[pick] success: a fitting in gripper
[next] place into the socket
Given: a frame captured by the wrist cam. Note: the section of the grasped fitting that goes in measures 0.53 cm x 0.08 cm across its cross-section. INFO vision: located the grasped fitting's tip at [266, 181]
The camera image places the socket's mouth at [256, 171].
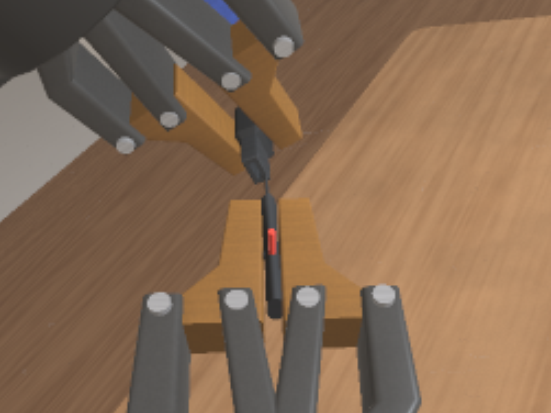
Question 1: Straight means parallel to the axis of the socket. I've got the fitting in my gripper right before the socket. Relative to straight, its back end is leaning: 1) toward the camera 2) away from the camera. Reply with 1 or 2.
2
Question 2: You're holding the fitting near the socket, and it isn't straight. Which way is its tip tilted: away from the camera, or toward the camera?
toward
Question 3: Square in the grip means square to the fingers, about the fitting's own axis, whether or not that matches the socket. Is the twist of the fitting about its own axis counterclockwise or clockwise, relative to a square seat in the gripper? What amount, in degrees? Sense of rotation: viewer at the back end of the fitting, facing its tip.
Unclear from this view: probably between 4° clockwise and 29° counterclockwise. I'd look again from closer, or from another side.
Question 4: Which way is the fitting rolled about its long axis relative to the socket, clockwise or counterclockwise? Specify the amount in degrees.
Can't tell exactly from this view: probably between 34° clockwise and 0°. I'd look again from closer, or from another side.
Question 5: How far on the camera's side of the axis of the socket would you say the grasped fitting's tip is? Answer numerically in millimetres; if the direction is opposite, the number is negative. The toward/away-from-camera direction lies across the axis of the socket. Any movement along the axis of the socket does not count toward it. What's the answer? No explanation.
0.5
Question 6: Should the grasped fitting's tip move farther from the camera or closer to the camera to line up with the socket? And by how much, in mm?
0.5 mm farther
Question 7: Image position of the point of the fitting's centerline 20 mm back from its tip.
[270, 241]
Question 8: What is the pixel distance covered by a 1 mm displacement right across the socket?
3.8
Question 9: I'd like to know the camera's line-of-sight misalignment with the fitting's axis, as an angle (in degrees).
44
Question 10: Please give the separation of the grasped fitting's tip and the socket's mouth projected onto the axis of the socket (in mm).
5.1
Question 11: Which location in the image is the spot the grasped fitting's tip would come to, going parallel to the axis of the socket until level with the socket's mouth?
[265, 168]
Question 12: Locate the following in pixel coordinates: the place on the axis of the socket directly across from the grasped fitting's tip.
[256, 183]
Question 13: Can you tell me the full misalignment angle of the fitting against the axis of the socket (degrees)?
3
